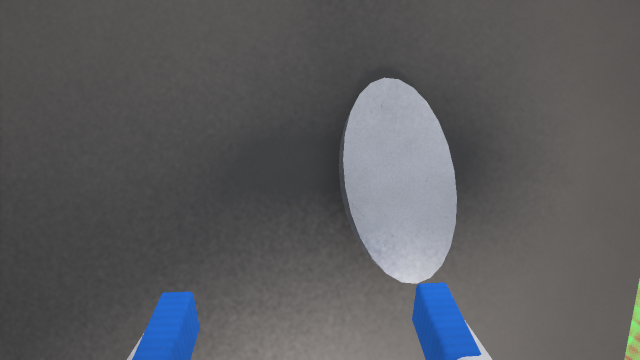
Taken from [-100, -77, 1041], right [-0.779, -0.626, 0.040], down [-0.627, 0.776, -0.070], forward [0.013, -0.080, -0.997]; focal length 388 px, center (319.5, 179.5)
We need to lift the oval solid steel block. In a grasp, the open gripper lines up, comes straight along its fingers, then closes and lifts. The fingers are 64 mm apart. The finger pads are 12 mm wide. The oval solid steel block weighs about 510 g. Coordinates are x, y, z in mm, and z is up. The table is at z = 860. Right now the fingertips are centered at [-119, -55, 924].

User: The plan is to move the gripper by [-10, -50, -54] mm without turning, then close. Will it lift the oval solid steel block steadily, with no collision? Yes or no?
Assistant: Yes

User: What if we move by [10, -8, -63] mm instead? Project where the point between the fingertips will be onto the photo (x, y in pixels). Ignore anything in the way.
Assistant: [299, 243]

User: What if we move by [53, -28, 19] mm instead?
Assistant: [211, 104]
